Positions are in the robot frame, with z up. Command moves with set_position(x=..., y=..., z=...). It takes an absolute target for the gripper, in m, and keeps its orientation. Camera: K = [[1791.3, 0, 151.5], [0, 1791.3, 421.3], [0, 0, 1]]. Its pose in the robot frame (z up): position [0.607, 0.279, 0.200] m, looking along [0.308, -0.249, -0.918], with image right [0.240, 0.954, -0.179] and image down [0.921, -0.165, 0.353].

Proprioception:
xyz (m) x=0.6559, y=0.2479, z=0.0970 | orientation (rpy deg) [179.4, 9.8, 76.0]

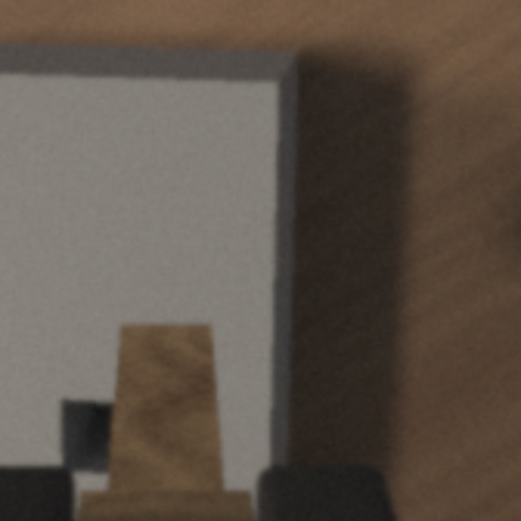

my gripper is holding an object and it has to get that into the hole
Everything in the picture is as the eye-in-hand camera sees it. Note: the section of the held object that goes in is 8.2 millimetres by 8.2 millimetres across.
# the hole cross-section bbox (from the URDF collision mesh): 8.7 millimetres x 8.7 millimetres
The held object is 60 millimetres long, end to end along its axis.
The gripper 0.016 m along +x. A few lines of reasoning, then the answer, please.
Now at x=0.6559, y=0.2479, z=0.0970
Move by x=0.0160, y=0.0000, z=0.0000
x: 0.6559 + 0.0160 = 0.6719
y: 0.2479 + 0.0000 = 0.2479
z: 0.0970 + 0.0000 = 0.0970
So: set_position(x=0.6719, y=0.2479, z=0.0970)
